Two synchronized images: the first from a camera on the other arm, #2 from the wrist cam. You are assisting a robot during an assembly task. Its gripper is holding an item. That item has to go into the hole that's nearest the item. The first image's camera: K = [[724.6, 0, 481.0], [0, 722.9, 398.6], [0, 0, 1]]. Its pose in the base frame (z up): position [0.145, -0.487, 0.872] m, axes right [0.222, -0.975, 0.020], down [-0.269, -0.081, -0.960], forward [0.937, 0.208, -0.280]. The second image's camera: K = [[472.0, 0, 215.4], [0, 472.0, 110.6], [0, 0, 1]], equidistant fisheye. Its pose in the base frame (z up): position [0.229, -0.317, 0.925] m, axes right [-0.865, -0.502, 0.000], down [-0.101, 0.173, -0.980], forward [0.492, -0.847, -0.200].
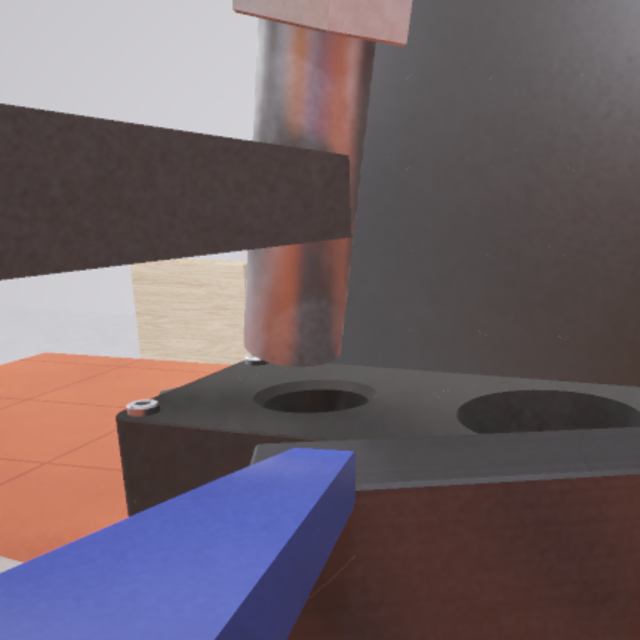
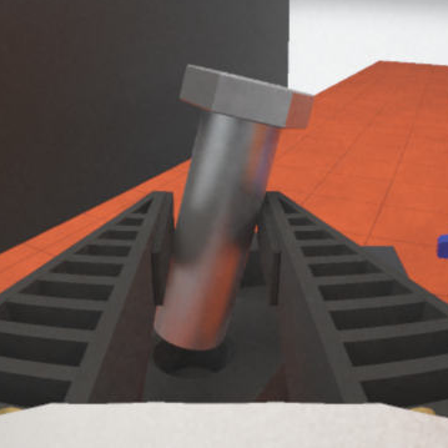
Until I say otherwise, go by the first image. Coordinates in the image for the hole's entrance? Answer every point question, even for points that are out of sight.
(316, 395)
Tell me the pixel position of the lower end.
(292, 345)
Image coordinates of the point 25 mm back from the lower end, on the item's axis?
(301, 238)
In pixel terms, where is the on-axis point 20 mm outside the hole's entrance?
(312, 309)
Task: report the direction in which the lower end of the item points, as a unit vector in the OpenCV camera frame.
[-0.19, 0.87, 0.45]
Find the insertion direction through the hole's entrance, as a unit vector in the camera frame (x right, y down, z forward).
[-0.02, 0.96, 0.28]
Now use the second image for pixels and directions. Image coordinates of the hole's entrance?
(190, 349)
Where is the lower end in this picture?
(189, 329)
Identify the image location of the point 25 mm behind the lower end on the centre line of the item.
(208, 255)
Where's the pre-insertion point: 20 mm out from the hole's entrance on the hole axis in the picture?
(188, 298)
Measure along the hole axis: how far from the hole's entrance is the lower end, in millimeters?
12 mm
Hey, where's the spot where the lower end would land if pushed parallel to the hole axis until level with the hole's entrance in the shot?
(190, 358)
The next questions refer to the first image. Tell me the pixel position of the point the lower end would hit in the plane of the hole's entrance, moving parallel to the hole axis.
(295, 396)
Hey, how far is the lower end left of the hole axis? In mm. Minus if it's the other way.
5
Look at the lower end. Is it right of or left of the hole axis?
left
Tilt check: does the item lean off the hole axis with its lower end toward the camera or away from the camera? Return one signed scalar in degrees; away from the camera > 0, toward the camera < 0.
13
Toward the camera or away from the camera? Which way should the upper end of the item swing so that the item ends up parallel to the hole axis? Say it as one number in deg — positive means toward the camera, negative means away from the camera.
-13
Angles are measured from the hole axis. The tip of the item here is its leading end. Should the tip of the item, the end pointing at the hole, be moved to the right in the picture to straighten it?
Yes
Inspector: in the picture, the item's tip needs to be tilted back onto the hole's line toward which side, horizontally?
Right
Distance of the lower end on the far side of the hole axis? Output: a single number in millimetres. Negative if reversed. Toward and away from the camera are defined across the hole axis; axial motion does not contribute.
0
